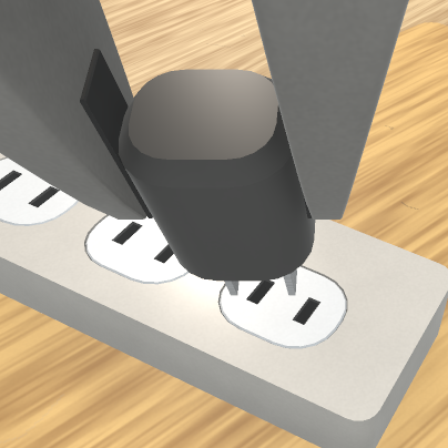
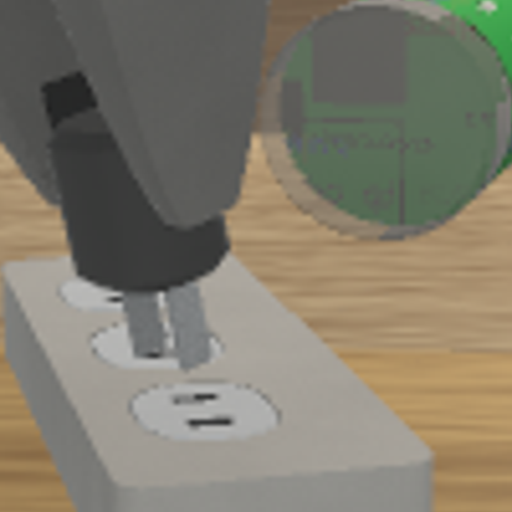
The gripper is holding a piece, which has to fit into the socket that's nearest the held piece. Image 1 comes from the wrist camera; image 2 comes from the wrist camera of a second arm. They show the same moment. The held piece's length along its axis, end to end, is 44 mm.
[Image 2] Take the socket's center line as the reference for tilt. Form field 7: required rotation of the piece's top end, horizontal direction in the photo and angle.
Right, 10°

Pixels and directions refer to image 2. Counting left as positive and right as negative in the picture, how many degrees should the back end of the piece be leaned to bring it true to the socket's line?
-10°

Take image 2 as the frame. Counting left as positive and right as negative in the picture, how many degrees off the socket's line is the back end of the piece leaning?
10°

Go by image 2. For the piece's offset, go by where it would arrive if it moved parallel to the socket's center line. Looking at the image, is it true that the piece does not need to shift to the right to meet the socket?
No

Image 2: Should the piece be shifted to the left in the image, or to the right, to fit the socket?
It should be shifted to the right.

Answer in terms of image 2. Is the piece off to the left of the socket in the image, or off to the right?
It's off to the left.

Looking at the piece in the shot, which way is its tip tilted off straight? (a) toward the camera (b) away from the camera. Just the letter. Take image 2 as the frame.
b

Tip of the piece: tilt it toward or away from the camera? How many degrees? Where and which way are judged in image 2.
Toward, 3°

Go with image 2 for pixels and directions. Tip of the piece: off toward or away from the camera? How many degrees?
Away, 3°

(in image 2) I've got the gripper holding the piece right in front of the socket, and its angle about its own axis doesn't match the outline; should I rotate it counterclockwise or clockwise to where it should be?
Rotate it 26° clockwise.

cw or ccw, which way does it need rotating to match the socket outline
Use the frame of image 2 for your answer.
cw
